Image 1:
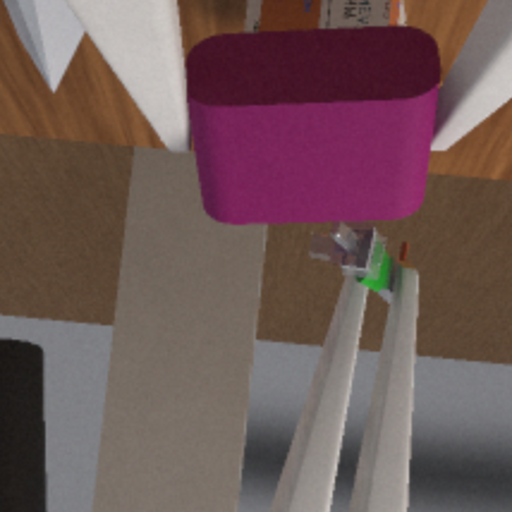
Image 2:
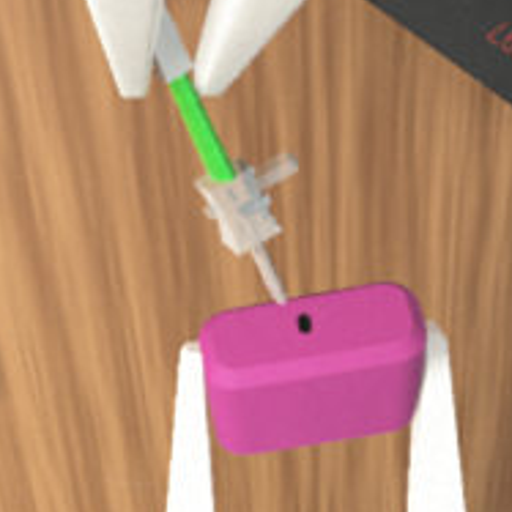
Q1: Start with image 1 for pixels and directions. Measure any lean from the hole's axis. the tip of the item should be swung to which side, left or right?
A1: right
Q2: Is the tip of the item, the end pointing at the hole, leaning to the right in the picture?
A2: No
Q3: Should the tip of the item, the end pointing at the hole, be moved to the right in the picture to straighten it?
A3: Yes
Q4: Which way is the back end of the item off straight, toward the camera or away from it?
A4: Away from the camera, by 29°.
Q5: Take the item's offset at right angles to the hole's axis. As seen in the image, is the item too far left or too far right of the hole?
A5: Too far right
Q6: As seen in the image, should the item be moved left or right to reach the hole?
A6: Left
